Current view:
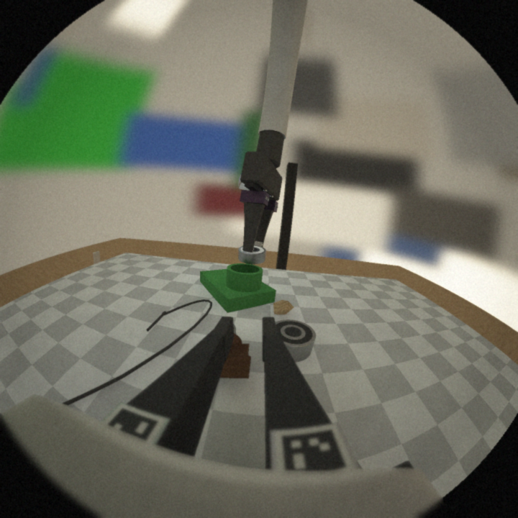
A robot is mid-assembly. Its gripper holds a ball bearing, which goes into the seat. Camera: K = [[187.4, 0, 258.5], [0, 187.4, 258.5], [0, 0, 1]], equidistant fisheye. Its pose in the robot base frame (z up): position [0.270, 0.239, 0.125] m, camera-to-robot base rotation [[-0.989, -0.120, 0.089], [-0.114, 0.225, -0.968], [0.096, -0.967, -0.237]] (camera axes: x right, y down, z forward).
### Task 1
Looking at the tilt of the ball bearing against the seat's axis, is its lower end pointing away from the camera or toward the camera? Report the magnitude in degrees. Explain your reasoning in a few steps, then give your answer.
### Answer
If it were straight, the ball bearing would be seen about 76° from end-on
It's seen about 67° from end-on
Its rear end leans 76 - 67 = 9° toward the camera, so its lower end points away from the camera
So: 9° away
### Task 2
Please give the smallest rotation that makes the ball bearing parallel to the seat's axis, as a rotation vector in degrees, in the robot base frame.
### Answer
[9, -1, 0]
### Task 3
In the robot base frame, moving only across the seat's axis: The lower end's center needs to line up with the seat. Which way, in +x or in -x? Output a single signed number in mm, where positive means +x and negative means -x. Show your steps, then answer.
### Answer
Move right ≈ -8.8 mm, along [-0.99, -0.15, 0.00]
Move away from the camera ≈ -17.1 mm, along [0.15, -0.99, 0.00]
x: -8.8 × -0.99 + -17.1 × 0.15 = 6.1 mm
So: 6.1
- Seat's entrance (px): (245, 268)
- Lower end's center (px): (251, 258)
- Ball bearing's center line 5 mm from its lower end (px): (251, 255)
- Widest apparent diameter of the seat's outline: 29 px
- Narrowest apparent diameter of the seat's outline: 9 px
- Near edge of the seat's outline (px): (244, 272)
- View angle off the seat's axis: 73°
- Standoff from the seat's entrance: 11.2 mm
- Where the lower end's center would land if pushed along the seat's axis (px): (251, 265)
